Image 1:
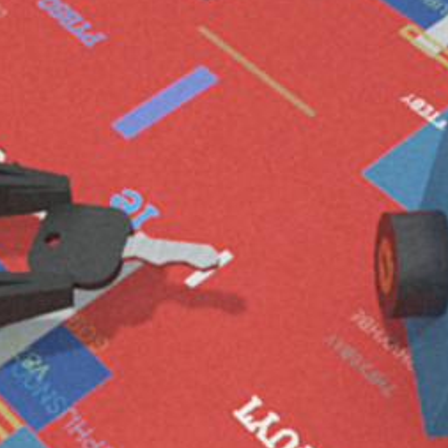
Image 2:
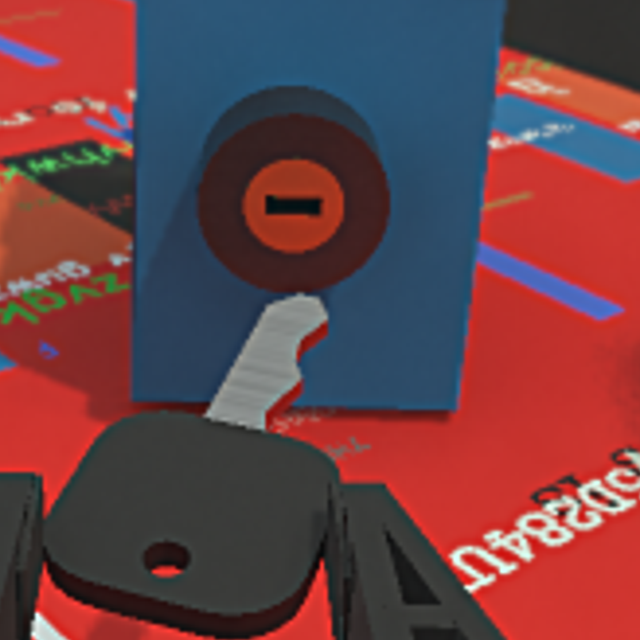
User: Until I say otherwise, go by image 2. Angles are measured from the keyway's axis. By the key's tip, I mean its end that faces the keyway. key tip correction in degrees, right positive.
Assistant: -20

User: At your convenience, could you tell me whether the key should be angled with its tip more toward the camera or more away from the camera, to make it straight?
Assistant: Away

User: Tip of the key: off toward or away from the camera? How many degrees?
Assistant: Toward, 7°

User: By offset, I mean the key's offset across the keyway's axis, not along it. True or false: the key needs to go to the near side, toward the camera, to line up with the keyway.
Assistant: False

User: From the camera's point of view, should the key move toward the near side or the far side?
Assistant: Toward the far side.

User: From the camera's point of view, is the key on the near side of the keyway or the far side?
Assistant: The near side.
